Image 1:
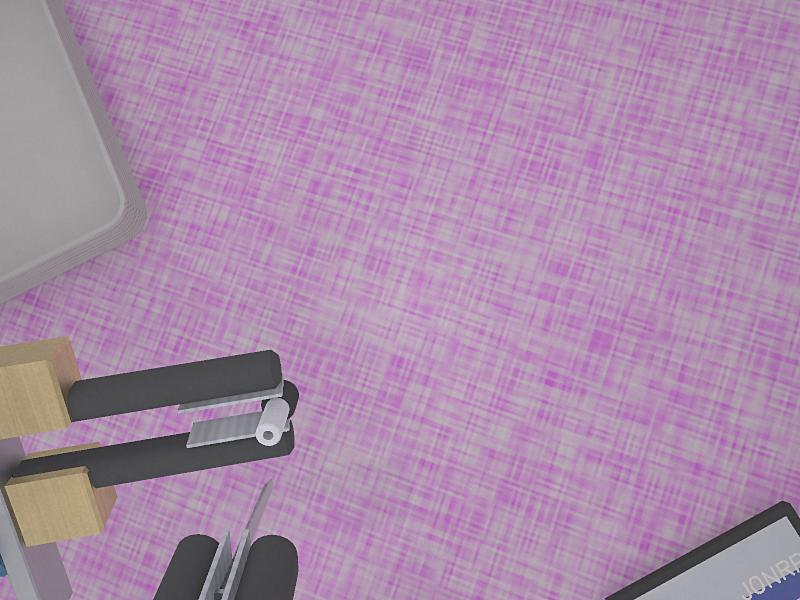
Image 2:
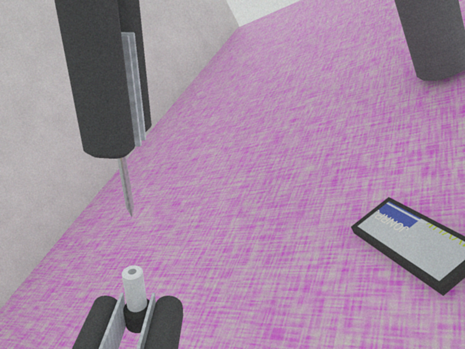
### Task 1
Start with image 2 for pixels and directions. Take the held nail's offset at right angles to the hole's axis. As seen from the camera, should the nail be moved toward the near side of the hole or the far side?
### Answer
near
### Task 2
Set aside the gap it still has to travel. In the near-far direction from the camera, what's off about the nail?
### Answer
It's too far from the camera.
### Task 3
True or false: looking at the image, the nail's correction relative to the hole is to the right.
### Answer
False
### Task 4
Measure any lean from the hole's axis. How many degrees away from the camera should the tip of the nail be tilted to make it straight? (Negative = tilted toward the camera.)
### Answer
-3°
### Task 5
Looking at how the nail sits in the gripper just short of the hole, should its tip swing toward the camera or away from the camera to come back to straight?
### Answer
Its tip should swing 3° toward the camera.
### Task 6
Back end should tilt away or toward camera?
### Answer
away
